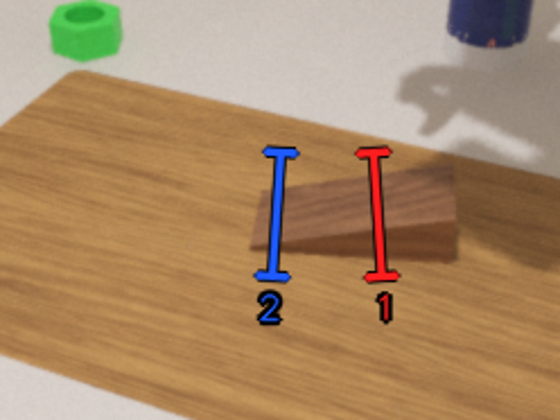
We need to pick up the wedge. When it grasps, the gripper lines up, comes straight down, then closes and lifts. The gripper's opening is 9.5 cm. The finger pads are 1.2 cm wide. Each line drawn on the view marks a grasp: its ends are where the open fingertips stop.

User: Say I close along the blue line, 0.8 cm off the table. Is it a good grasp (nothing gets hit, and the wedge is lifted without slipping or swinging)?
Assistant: No
